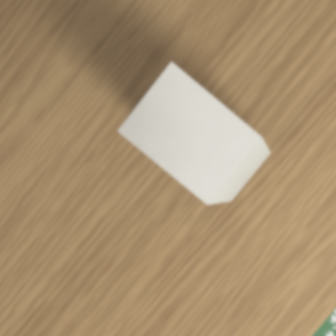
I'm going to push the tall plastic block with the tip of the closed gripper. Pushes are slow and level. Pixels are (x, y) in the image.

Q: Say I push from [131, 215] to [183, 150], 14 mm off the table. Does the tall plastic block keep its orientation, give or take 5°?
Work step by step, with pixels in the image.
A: In the image, it goes mostly up.
The center of mass is at [206, 143]. Projected to the push's height, it's at [214, 148].
The push's line passes left of the center of mass.
Pushing up, left of the center of mass, turns it clockwise.
Answer: No
